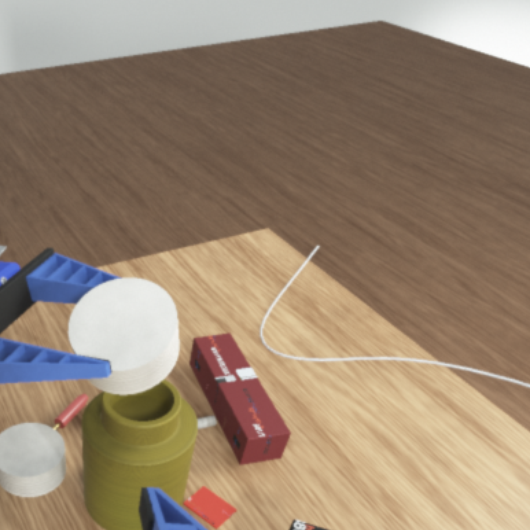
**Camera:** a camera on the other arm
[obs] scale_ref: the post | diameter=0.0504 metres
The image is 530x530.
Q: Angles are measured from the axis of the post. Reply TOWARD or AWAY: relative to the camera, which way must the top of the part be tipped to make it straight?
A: AWAY

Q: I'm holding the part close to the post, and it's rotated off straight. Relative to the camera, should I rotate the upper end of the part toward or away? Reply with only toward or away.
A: away
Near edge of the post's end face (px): (139, 425)
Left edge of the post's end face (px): (103, 396)
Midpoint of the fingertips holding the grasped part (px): (139, 334)
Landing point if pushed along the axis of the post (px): (124, 406)
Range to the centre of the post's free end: 34.8 cm
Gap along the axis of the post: 43 mm
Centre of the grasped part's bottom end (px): (127, 349)

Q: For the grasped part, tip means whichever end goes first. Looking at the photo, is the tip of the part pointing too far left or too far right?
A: It's pointing too far right.
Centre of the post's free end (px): (141, 398)
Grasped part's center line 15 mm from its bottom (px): (124, 334)

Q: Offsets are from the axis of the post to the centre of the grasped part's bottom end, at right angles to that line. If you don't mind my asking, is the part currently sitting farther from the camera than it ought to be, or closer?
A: closer
